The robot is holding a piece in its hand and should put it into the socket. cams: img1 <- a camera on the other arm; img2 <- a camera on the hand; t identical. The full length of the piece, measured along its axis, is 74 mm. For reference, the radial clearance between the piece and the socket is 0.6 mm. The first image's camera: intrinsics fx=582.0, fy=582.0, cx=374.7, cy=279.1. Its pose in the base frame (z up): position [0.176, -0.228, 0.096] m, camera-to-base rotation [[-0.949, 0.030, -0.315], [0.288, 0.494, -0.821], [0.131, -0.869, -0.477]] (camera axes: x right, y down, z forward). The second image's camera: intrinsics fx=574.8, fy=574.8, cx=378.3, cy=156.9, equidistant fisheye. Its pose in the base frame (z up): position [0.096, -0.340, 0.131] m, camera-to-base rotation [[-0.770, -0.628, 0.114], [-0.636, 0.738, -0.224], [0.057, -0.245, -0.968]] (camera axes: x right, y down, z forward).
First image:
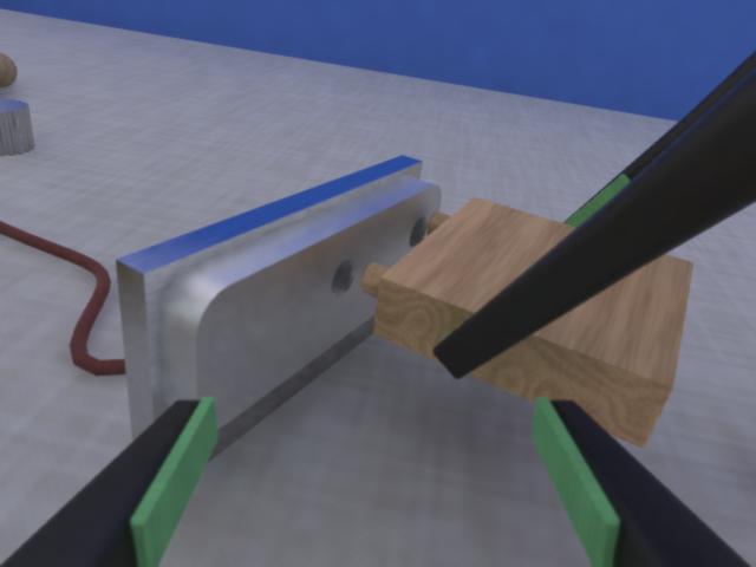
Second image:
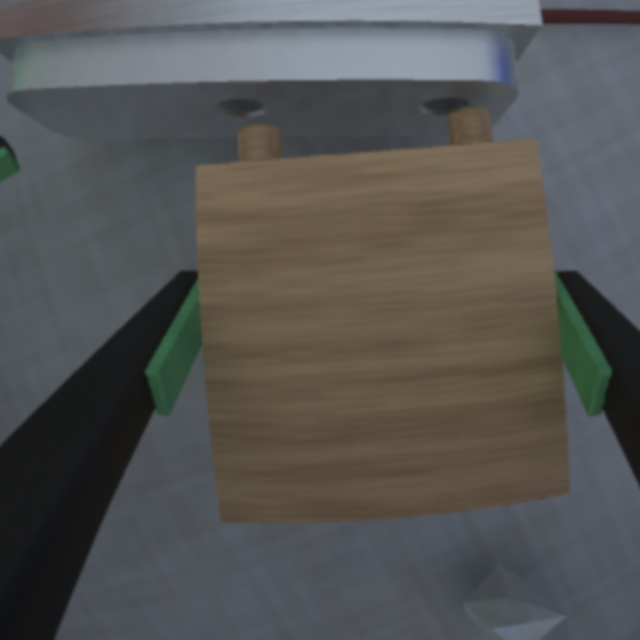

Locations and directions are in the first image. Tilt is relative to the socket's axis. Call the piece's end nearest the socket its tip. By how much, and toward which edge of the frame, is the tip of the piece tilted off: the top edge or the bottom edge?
2° toward the bottom edge

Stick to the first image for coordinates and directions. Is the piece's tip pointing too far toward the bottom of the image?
Yes

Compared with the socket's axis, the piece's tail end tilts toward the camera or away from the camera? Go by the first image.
Away

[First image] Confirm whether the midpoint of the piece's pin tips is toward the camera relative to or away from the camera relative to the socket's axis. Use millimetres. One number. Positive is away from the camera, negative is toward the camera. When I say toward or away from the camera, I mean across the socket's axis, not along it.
+2.6

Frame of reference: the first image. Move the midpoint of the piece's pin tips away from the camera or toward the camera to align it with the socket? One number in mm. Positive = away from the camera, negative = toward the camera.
-2.6

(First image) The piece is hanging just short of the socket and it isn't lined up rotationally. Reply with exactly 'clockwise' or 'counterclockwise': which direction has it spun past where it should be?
counterclockwise

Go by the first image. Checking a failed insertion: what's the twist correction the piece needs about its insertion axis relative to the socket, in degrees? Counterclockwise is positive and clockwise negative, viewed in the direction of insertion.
-3°

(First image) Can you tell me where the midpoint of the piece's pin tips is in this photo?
(402, 247)

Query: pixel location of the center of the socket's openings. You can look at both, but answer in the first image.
(384, 253)

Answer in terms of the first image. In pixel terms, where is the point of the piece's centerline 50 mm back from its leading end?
(574, 308)

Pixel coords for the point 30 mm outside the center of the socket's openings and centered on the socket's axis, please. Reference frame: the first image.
(480, 291)

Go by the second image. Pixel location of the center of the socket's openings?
(343, 107)

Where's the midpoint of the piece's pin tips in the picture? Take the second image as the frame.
(363, 120)

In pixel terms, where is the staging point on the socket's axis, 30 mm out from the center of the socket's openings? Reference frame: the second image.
(345, 259)

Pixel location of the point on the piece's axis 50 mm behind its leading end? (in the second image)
(384, 383)

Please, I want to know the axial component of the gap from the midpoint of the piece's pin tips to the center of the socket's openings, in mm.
3.4 mm

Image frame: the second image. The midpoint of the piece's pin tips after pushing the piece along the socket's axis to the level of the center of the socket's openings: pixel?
(363, 104)

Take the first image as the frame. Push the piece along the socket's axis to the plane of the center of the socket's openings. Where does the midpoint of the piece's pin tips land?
(392, 243)

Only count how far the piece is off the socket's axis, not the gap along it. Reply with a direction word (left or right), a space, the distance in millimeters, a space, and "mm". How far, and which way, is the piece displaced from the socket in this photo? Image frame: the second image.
right 3.9 mm

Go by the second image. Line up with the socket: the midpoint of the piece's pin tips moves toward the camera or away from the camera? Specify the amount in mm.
Away, 1.7 mm

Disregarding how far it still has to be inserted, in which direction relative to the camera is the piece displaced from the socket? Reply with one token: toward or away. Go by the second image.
toward
